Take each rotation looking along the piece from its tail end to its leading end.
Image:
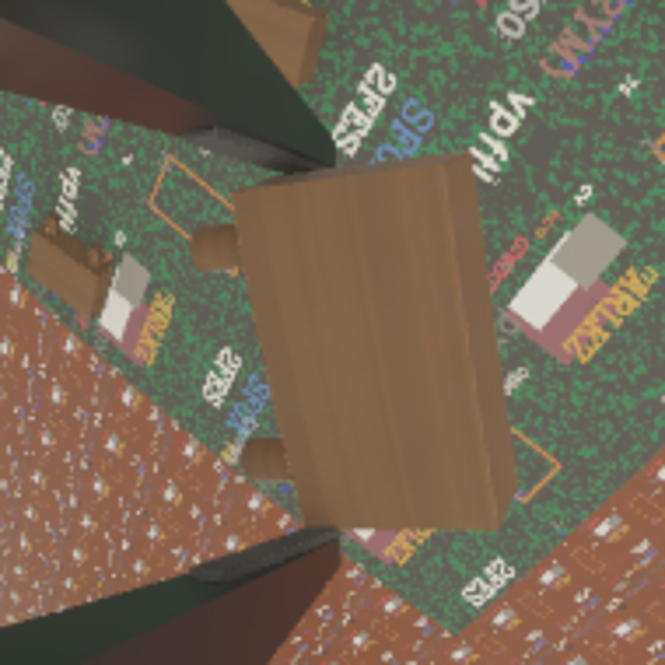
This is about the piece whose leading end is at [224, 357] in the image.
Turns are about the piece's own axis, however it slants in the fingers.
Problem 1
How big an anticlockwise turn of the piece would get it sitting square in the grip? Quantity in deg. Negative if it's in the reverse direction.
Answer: -19.3

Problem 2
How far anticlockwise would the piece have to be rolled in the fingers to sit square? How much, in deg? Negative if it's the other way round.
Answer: -19.3

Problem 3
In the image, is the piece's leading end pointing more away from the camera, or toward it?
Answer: Away
